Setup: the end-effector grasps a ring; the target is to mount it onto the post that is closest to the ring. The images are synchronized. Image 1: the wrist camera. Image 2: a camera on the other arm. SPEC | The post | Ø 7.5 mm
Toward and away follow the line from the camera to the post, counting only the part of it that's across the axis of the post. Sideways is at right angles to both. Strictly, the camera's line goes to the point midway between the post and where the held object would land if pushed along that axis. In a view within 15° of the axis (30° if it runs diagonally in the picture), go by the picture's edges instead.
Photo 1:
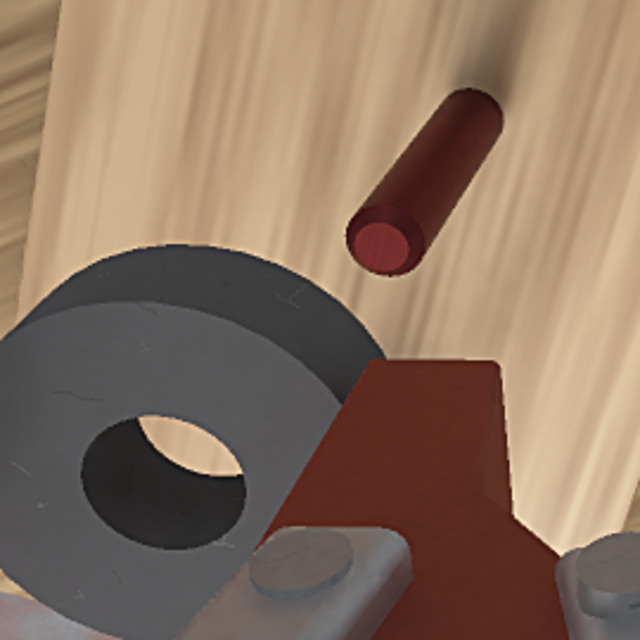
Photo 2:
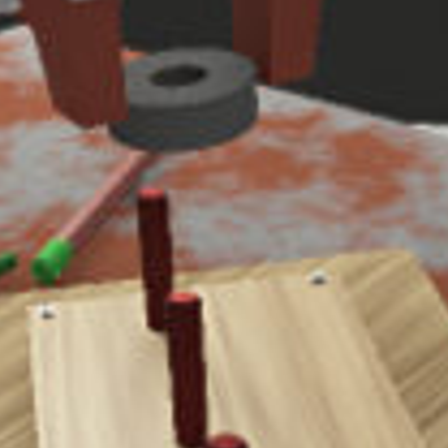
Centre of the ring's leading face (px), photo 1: (213, 413)
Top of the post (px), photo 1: (381, 247)
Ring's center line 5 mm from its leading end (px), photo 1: (184, 455)
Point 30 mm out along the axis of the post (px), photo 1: (256, 425)
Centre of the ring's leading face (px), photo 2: (182, 122)
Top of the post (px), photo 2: (182, 296)
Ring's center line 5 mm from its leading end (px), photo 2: (180, 94)
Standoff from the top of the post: 36 mm
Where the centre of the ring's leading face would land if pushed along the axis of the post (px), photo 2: (193, 306)
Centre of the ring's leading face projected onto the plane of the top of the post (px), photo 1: (375, 201)
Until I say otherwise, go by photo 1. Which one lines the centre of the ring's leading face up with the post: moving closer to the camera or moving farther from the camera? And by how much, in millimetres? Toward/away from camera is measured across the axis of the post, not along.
Farther, 4 mm
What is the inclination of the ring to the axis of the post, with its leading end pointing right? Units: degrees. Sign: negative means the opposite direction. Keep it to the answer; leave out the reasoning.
-2
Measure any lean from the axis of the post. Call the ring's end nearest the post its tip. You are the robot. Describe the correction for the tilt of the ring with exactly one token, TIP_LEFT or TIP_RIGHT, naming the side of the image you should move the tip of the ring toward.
TIP_RIGHT
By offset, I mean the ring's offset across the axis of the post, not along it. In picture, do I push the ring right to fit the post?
Yes
